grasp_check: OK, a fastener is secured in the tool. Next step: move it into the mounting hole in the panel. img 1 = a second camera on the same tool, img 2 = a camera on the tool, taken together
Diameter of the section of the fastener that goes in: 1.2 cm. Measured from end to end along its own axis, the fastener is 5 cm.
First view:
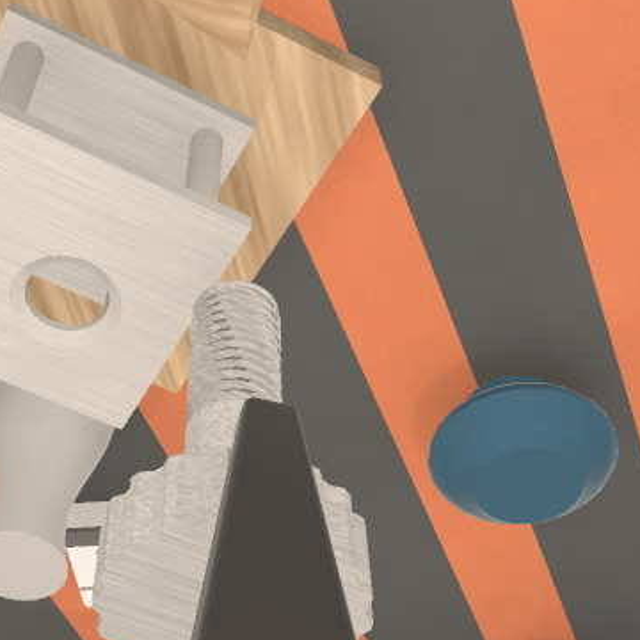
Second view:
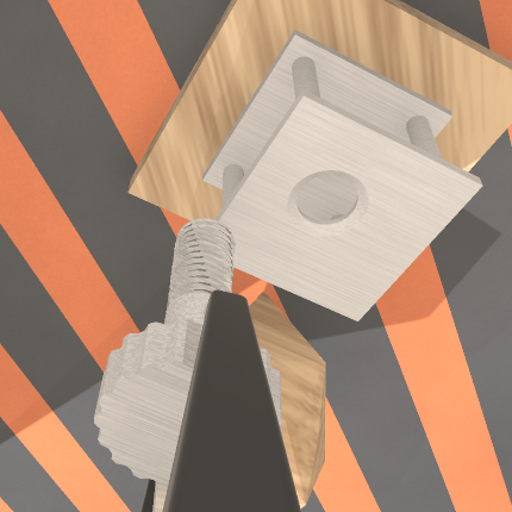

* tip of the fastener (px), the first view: [235, 313]
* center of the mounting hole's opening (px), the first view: [65, 302]
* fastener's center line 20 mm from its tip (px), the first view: [234, 415]
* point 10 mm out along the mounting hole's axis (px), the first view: [54, 346]
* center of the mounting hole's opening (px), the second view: [327, 204]
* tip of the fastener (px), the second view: [205, 240]
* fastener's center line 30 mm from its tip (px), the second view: [195, 342]
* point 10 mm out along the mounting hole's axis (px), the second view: [332, 233]
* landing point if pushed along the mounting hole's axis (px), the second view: [206, 219]
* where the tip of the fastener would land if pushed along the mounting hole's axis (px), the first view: [237, 281]
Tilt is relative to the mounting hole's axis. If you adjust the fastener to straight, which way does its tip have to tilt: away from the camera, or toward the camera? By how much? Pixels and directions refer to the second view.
Toward the camera, 2 degrees
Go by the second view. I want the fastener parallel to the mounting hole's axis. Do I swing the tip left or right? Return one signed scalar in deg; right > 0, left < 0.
-1
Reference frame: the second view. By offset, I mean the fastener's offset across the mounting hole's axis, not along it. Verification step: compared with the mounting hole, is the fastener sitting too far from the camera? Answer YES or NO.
YES
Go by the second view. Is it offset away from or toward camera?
Away
